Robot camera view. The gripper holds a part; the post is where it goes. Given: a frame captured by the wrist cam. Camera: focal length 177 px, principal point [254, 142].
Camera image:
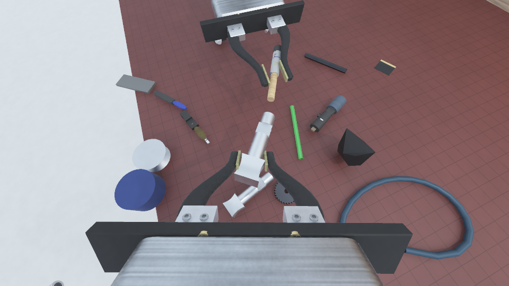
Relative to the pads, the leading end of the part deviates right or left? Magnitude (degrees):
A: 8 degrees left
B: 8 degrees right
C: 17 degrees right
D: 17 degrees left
C

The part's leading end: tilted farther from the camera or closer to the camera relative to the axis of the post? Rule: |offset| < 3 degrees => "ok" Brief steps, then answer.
If it were straight, the part would be seen about 57° from end-on
It's seen about 51° from end-on
Its tail end leans 57 - 51 = 6° closer to the camera, so its leading end points farther from the camera
Answer: farther

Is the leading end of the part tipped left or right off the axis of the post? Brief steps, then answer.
Leading end at [268, 116]
50 mm back along its center line: [252, 161]
If it were straight, that would be at [261, 166]
The difference has a component of 9.2 px left
At about 1.21 px/mm, that's 9.2 / 1.21 = 7.6 mm
Its tail end leans asin(7.6 / 50) = 9° that way, so its leading end points right
Answer: right
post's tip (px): [270, 99]
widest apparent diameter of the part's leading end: 13 px
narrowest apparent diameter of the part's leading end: 8 px
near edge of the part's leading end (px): [269, 111]
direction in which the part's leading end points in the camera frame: [0.30, -0.81, 0.50]
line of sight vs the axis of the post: 51 degrees
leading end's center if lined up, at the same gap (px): [268, 116]
